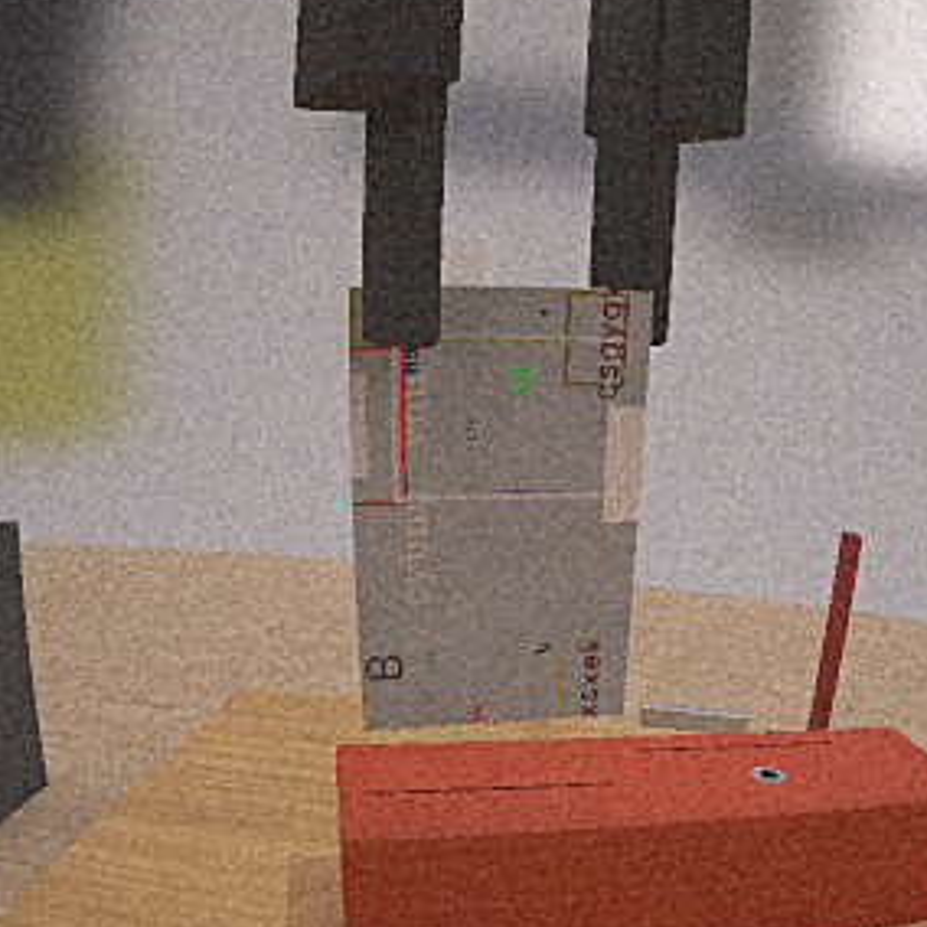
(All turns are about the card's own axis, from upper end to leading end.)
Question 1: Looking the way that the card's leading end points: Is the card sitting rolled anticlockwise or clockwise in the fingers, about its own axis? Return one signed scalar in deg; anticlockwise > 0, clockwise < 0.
-22

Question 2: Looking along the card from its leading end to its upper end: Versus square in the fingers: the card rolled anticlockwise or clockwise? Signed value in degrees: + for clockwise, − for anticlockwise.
-22

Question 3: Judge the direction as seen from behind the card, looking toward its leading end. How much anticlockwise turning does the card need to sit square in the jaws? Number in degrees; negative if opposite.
22
